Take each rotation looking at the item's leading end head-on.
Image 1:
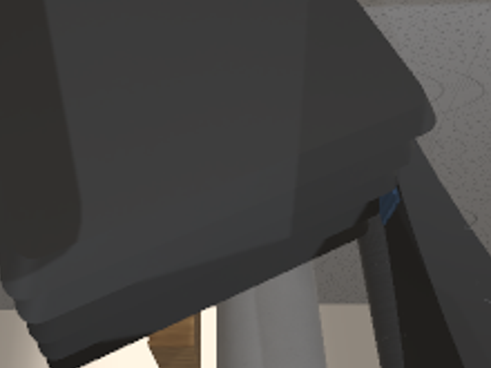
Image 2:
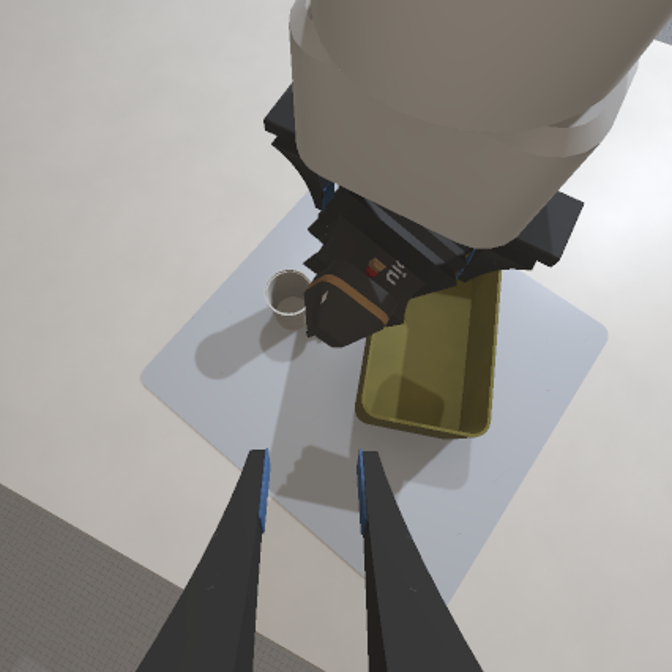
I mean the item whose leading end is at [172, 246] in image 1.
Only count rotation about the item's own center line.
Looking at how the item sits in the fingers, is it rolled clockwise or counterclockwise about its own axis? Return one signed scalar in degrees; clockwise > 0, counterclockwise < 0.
22
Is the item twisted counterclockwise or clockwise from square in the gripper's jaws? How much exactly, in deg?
22 deg clockwise
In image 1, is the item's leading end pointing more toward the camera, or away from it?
away
